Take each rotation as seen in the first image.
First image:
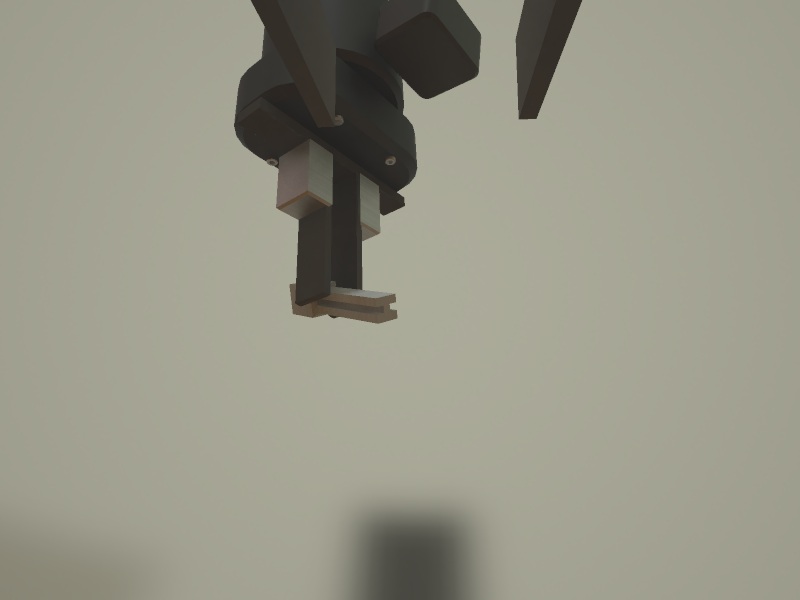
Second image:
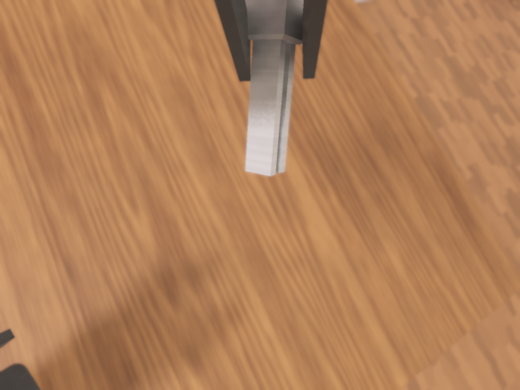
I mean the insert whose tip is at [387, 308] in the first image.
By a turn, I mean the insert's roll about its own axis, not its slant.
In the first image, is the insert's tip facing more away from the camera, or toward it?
toward

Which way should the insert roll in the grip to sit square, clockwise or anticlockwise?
clockwise

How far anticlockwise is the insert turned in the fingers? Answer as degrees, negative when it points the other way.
28
